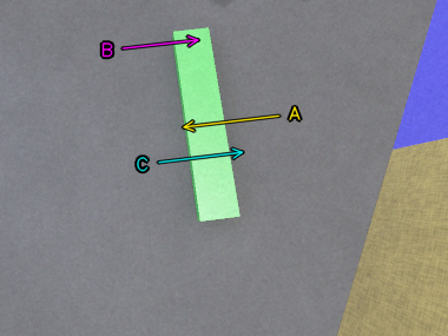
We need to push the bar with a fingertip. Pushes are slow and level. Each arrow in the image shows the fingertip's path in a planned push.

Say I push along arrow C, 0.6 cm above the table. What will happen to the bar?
It slides, and turns counterclockwise by about 35° (seen from above).
